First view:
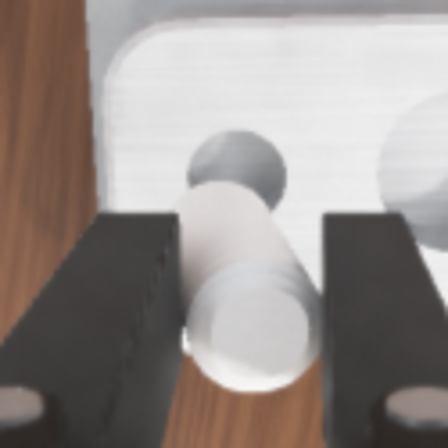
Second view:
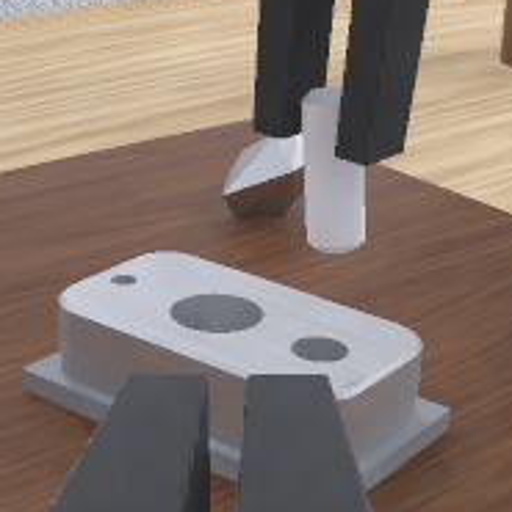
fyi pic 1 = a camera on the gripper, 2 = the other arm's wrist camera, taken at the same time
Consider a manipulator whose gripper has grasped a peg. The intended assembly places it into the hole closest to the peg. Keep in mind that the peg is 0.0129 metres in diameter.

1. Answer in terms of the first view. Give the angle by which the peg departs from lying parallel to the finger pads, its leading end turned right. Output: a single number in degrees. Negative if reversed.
-9.8

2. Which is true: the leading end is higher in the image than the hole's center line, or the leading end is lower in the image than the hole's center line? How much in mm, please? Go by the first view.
0 mm

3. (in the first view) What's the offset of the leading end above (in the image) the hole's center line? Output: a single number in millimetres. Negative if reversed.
0

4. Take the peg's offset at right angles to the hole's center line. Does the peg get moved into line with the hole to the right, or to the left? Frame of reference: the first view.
right

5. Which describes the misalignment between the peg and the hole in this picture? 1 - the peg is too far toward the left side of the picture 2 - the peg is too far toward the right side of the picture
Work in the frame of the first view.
1

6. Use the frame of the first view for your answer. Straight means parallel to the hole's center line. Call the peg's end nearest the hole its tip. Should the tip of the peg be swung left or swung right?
It should be swung right.
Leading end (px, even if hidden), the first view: x=216, y=231
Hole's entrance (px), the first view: x=237, y=178
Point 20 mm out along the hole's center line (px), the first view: x=236, y=216
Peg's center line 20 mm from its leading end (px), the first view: x=238, y=282
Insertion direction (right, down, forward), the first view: [-0.04, -0.30, 0.95]
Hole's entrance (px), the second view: x=319, y=349
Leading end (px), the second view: x=336, y=247
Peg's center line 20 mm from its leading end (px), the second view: x=333, y=160
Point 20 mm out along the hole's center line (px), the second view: x=325, y=269
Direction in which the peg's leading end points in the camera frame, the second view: [0.05, 0.90, 0.43]
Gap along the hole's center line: 26 mm
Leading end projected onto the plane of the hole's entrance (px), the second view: x=328, y=352
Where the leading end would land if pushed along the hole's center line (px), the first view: x=219, y=180
